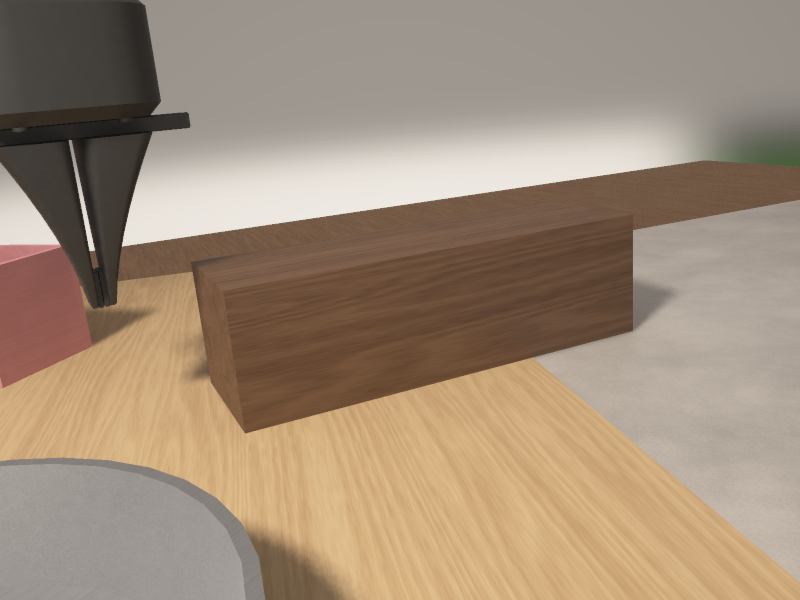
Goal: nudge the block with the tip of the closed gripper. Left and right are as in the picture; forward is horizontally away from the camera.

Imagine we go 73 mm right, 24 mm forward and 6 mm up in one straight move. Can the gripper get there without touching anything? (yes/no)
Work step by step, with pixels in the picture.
Path of the gripper's tip: (103, 304) to (292, 260)
Height above the table: 50 mm to 57 mm
After 35 mm, a finger hits the block at (206, 275).
Answer: no
